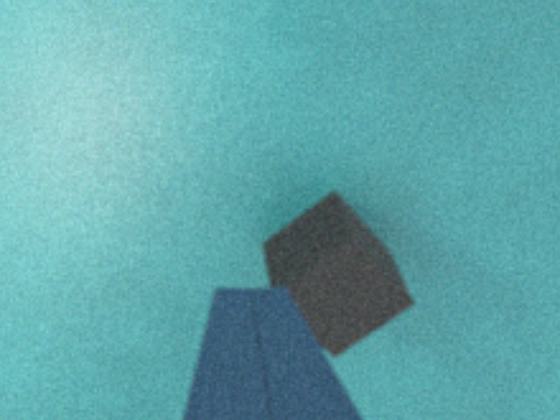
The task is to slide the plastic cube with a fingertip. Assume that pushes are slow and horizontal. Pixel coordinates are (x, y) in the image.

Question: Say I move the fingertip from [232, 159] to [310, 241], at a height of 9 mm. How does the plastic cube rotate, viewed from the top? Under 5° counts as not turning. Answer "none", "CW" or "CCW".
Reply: none
